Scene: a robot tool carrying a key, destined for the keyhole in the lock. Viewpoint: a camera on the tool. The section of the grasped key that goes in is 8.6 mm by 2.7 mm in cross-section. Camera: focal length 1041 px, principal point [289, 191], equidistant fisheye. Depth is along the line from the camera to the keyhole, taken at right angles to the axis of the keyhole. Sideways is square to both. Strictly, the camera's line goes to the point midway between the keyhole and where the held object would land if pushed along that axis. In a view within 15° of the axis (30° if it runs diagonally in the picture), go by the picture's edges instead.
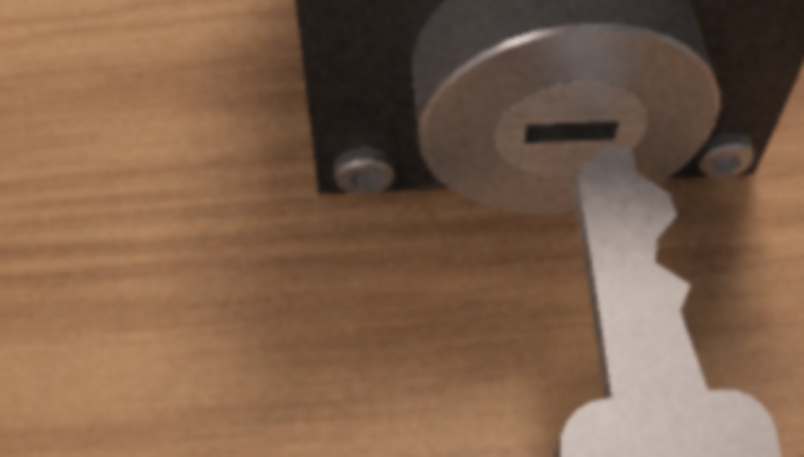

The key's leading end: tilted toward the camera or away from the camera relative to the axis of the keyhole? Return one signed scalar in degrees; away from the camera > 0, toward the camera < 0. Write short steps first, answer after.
If it were straight, the key would be seen about 56° from end-on
It's seen about 58° from end-on
Its back end leans 58 - 56 = 2° away from the camera, so its leading end points toward the camera
Final answer: -2
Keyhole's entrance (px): [571, 132]
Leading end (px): [615, 154]
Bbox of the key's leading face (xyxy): [599, 145, 631, 162]
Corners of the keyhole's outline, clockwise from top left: [526, 124], [619, 120], [614, 139], [523, 143]
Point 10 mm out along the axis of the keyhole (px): [587, 222]
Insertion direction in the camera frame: [0.01, -0.83, 0.56]
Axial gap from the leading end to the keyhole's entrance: 2.8 mm
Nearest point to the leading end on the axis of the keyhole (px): [576, 156]
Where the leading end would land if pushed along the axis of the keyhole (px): [609, 129]
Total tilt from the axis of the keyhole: 3 degrees
